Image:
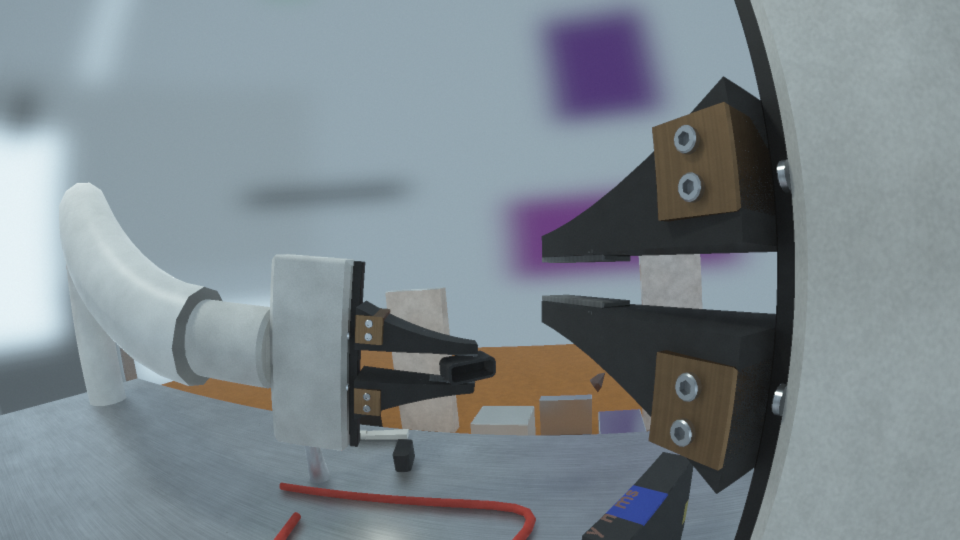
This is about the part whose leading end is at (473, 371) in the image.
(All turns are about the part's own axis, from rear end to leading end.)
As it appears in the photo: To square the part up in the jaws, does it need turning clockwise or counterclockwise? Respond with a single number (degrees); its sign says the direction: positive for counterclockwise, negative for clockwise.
-9
